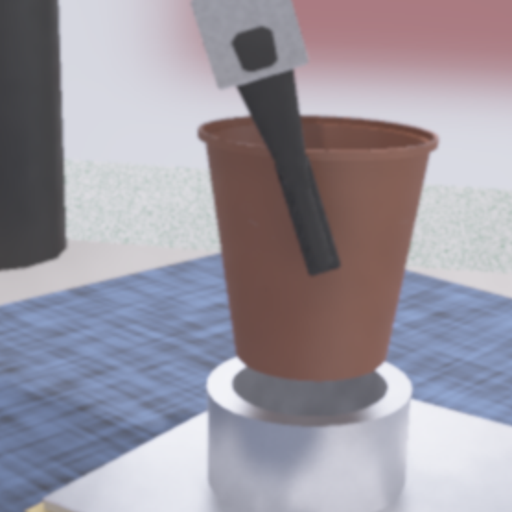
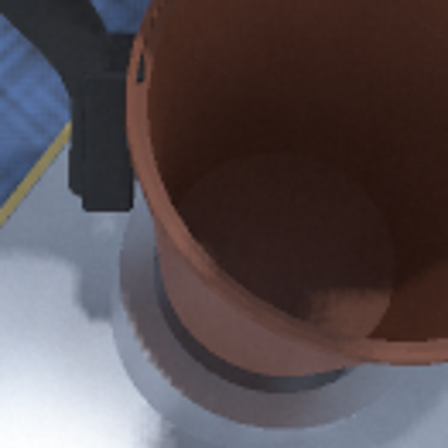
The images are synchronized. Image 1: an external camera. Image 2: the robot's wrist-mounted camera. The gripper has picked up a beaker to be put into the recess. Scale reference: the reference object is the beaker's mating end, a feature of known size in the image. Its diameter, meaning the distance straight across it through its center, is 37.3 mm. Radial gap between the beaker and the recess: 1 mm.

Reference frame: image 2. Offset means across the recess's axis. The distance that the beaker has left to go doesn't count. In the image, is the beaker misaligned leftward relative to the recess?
Yes
